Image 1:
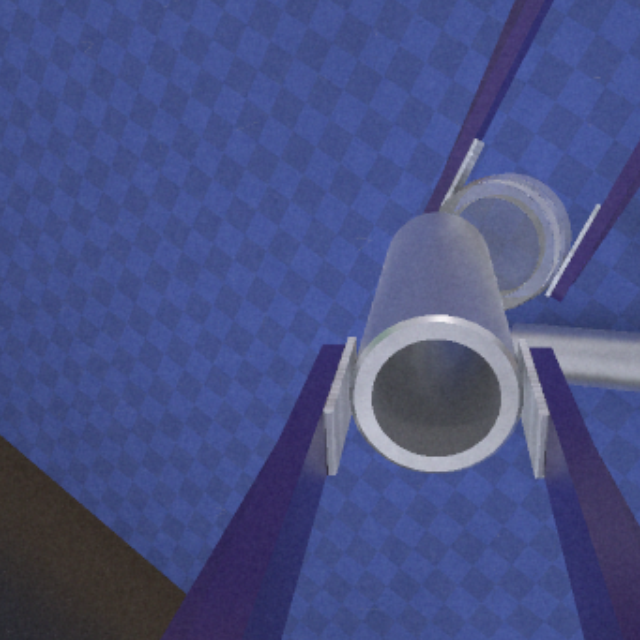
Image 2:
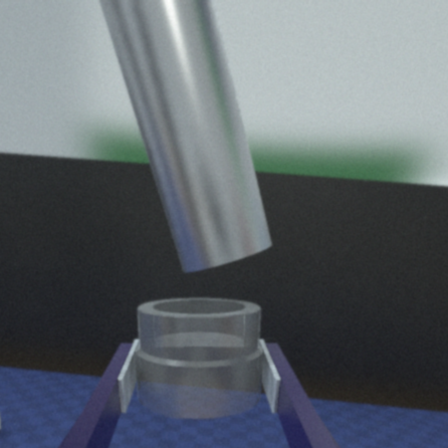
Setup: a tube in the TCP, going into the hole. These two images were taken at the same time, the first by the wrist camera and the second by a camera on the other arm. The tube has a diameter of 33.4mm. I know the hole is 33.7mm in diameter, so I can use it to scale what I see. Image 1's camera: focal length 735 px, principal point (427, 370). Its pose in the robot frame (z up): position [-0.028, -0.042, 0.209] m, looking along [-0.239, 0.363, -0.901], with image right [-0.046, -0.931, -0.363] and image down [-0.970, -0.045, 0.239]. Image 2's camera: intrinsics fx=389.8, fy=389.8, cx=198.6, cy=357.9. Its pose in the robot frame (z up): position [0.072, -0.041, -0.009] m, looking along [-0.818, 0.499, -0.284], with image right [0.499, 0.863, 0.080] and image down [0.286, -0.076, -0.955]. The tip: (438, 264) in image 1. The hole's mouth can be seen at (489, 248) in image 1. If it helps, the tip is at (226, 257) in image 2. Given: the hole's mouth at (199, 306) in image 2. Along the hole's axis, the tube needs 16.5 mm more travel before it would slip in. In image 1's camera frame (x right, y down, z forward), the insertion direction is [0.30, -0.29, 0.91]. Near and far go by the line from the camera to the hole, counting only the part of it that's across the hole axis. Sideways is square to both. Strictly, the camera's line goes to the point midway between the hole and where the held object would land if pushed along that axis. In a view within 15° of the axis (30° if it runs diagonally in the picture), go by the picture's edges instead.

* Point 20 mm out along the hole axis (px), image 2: (199, 248)
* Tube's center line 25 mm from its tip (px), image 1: (437, 285)
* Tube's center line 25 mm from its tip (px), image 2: (207, 187)
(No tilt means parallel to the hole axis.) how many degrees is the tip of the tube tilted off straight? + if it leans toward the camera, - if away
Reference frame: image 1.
-12°
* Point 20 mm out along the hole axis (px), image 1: (475, 257)
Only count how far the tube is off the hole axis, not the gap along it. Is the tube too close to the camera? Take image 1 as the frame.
No.
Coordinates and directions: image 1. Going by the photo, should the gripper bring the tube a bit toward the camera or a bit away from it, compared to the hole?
A bit toward the camera, 13 mm.
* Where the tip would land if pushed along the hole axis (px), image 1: (451, 256)
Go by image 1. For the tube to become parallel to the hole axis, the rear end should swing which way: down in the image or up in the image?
Up
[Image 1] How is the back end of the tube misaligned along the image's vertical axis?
Tilted down
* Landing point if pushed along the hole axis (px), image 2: (225, 302)
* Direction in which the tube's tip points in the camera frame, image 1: [0.02, -0.38, 0.92]
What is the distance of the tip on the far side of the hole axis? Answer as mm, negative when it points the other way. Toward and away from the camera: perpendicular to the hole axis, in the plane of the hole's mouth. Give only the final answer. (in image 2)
9
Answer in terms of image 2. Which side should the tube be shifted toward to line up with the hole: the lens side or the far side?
the lens side
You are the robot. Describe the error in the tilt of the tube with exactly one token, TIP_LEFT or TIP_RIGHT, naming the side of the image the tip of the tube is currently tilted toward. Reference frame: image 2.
TIP_RIGHT
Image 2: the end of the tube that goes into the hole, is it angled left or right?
right
